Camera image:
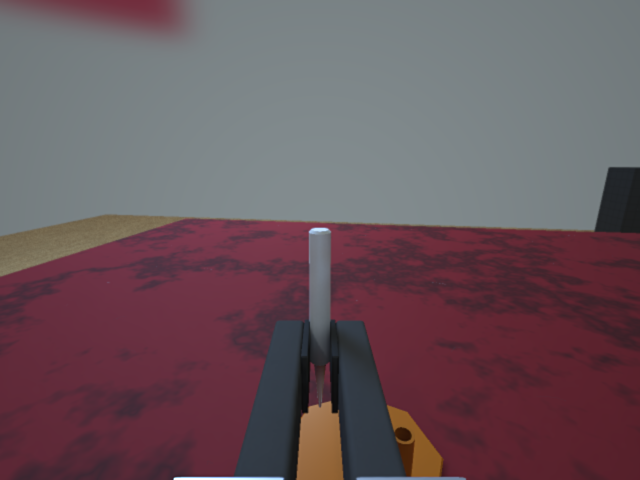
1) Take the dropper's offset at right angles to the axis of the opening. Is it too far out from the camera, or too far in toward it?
Too far out from the camera, 6.0 mm.
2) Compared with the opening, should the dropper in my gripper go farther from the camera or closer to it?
It should go closer to the camera.
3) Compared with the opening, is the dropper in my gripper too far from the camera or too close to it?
It's too far from the camera.
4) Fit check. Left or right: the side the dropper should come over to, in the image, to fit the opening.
Right
